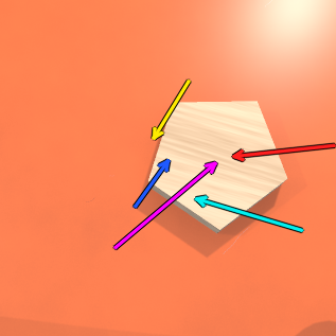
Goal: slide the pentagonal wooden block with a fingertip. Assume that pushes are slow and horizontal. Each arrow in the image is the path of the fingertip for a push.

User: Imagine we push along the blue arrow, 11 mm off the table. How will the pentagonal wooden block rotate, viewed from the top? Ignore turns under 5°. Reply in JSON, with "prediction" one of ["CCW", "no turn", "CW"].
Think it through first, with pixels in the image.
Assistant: The push goes from (135, 206) to (167, 161).
In the image, it goes mostly up.
The center of mass is at (215, 161).
The push's line passes left of the center of mass.
Pushing up, left of the center of mass, turns it clockwise.
Answer: {"prediction": "CW"}
